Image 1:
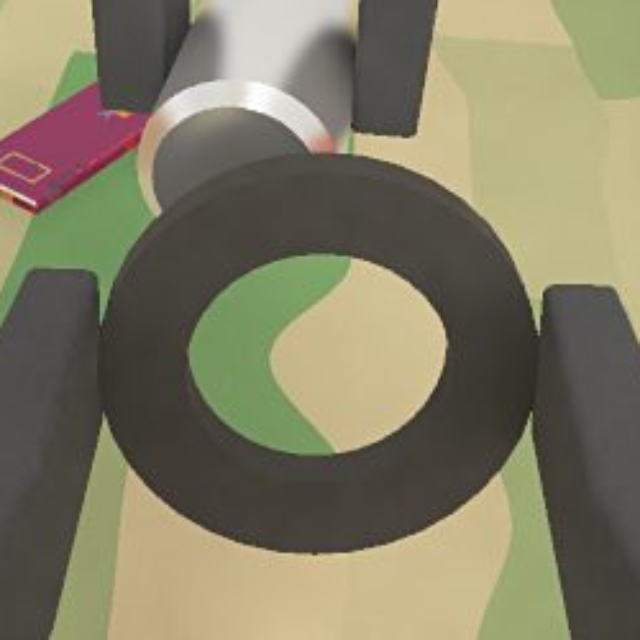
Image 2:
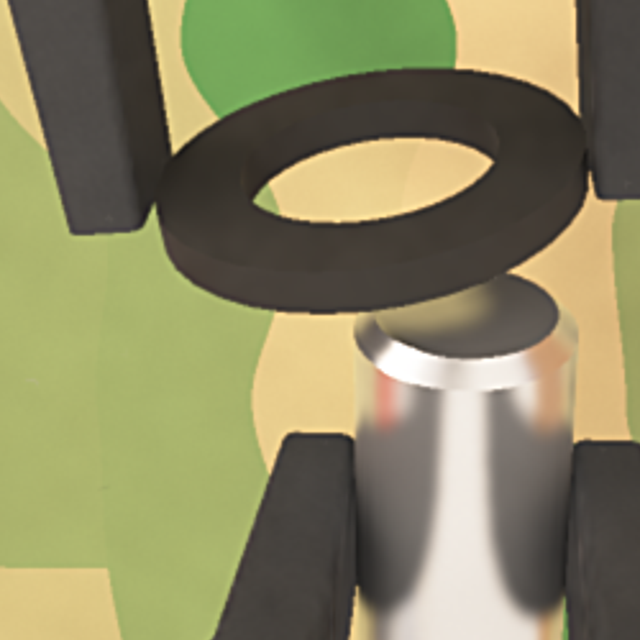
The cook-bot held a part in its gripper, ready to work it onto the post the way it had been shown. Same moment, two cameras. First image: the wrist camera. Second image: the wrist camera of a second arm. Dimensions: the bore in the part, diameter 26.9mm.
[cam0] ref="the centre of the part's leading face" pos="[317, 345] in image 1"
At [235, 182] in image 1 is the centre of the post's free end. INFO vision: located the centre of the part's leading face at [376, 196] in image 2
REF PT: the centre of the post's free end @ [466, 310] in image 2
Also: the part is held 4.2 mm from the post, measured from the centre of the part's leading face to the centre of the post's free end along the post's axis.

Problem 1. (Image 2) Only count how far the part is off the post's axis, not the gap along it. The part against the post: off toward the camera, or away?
away
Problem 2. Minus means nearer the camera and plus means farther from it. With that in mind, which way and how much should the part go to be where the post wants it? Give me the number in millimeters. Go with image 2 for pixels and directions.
-16 mm
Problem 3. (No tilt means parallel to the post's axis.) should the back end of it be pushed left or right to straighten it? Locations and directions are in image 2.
right
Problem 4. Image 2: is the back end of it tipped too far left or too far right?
left
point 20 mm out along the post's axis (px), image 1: [201, 294]
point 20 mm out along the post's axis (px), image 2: [470, 115]
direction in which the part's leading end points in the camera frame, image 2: [0.13, 0.89, 0.43]
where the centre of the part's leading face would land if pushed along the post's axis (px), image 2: [376, 232]
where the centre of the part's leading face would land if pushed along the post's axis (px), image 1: [321, 321]
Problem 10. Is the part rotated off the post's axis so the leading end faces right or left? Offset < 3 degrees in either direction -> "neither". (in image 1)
left
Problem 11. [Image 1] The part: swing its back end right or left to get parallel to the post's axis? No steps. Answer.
left
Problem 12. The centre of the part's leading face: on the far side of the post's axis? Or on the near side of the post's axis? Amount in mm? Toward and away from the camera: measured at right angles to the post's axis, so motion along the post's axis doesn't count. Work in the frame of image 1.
14 mm to the far side
